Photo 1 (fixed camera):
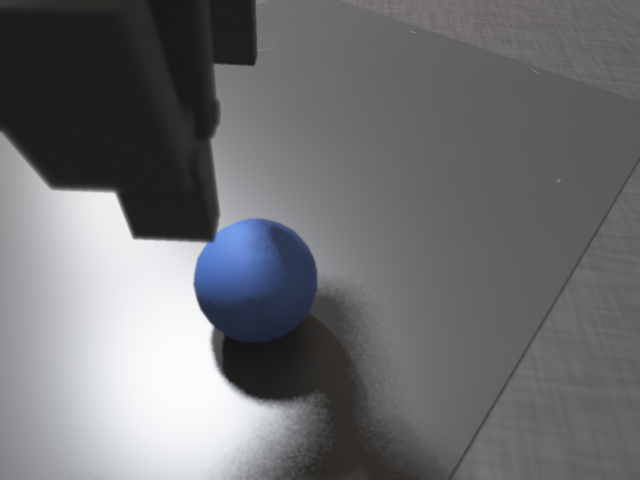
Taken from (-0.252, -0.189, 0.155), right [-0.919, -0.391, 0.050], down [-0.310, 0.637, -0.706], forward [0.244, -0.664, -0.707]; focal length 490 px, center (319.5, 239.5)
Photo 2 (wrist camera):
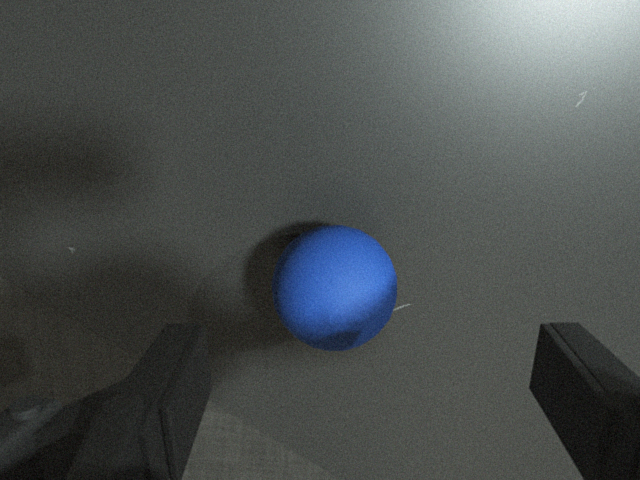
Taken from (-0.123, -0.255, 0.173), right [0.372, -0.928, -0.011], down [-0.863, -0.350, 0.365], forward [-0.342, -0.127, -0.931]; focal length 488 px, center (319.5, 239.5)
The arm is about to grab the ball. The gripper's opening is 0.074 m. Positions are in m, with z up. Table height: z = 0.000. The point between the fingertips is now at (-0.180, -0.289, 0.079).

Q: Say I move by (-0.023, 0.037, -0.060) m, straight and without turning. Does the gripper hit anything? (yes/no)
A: yes
